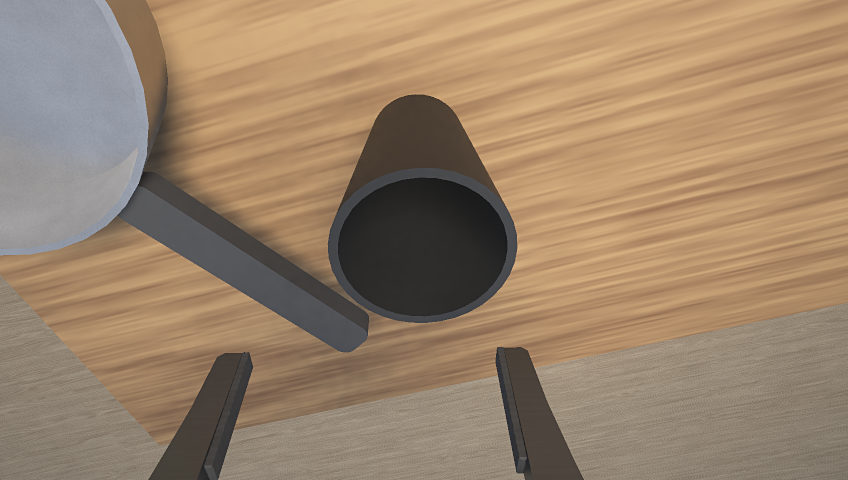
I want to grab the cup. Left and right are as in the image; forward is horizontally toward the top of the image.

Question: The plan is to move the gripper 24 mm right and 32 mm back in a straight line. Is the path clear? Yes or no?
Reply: Yes
